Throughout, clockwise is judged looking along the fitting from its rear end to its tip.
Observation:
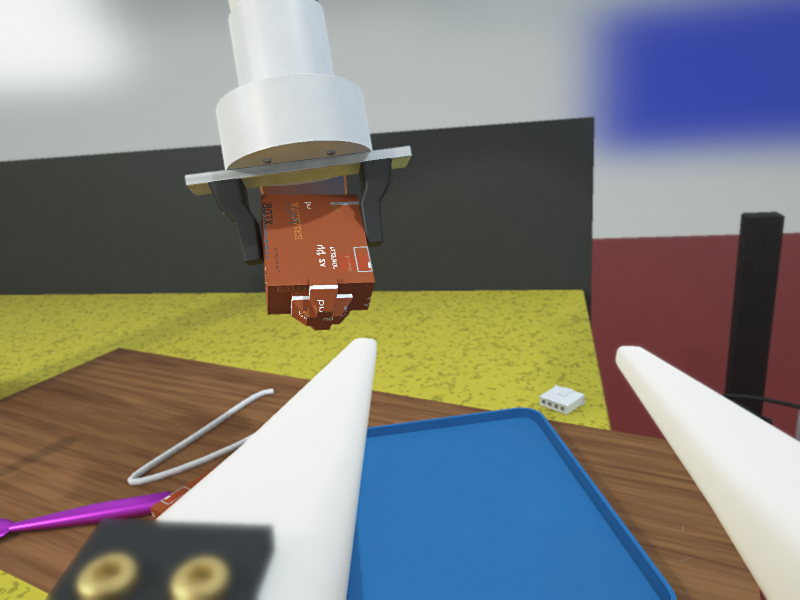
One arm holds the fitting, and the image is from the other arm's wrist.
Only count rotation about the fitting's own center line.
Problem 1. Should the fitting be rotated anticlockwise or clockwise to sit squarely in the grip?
clockwise
